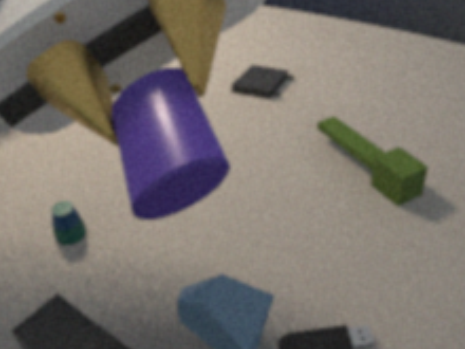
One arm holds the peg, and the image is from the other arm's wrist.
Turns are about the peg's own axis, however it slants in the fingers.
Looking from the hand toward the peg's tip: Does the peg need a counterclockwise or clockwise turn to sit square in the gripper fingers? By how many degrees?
0.0 degrees
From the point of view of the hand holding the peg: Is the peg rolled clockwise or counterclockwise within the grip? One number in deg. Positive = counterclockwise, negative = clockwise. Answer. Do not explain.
0.0
